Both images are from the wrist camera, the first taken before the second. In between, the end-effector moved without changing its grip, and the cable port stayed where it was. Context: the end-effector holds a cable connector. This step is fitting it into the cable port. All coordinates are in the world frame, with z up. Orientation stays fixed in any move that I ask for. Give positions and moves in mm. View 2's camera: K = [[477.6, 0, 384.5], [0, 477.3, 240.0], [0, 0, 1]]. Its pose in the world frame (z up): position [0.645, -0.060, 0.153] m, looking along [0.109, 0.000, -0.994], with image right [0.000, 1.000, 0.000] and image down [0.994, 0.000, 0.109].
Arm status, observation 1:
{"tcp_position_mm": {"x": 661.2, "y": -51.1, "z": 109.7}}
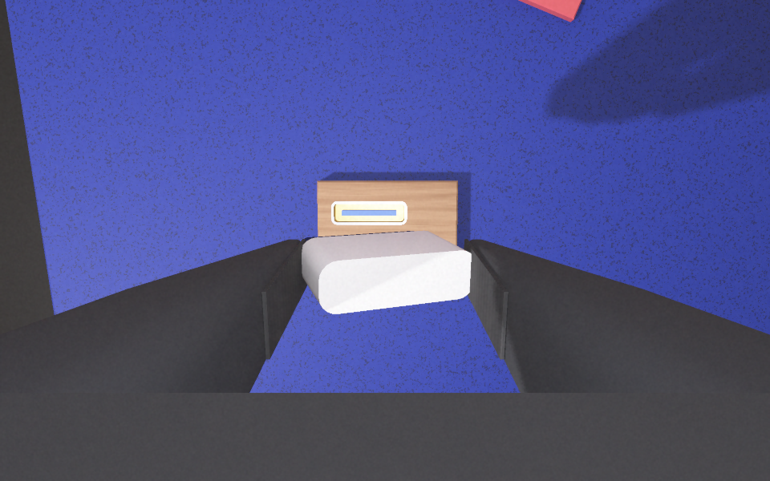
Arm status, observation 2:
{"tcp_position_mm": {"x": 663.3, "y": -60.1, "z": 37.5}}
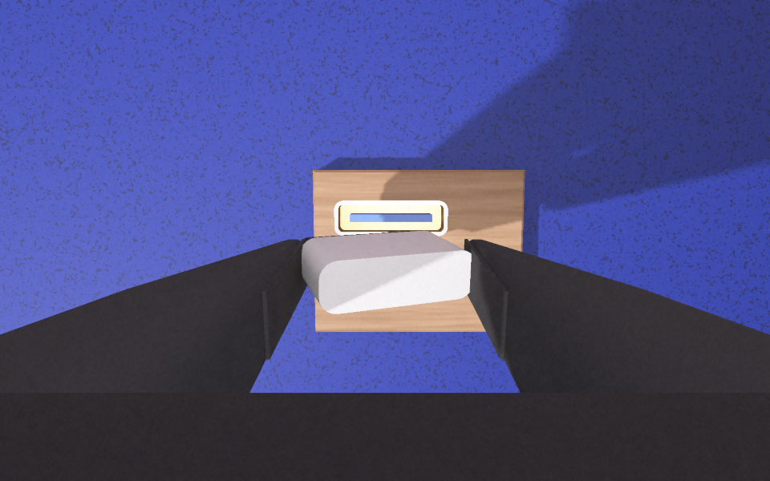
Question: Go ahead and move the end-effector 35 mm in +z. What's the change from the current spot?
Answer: {"x": 0.0, "y": 0.0, "z": 35.0}
